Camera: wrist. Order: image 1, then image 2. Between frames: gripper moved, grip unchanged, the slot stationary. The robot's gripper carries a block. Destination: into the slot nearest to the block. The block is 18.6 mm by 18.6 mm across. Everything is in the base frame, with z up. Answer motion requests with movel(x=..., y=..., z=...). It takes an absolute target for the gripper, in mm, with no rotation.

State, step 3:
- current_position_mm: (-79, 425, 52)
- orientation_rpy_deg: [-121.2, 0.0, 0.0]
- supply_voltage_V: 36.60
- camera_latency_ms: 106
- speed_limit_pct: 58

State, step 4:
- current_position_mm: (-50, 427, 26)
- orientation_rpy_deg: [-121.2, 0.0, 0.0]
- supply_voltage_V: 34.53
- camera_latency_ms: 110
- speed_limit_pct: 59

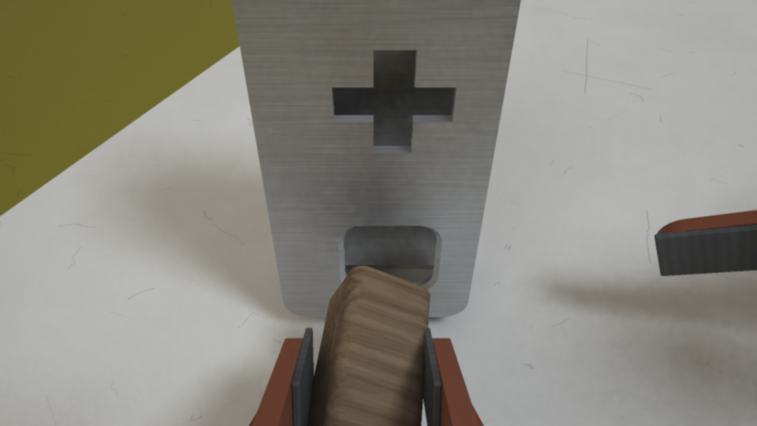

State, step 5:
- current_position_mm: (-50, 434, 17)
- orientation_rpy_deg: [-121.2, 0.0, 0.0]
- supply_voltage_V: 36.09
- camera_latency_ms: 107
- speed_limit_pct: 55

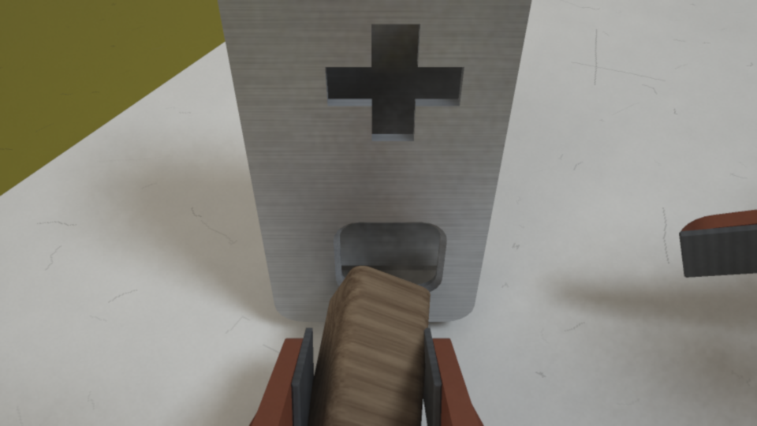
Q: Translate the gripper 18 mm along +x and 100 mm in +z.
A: movel(x=-32, y=434, z=117)
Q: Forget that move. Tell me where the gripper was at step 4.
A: (-50, 427, 26)
